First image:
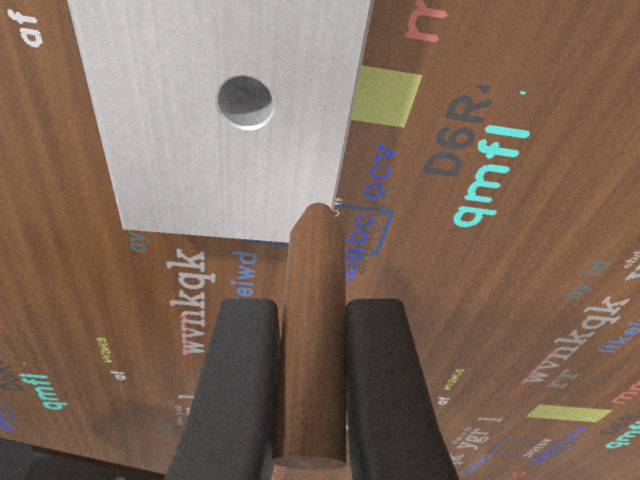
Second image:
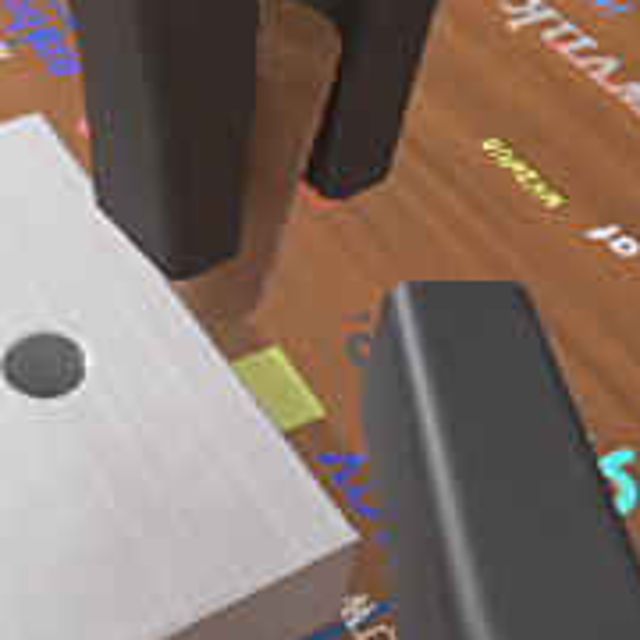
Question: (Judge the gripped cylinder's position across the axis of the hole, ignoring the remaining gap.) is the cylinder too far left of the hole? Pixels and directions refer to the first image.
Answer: no
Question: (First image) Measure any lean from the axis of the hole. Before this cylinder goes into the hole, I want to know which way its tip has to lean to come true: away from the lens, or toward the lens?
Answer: Away from the lens
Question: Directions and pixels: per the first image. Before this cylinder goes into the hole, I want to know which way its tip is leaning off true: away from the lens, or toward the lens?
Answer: Toward the lens
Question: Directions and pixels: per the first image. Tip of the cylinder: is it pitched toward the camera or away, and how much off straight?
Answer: Toward, 10°
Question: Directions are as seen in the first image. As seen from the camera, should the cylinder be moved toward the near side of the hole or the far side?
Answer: near
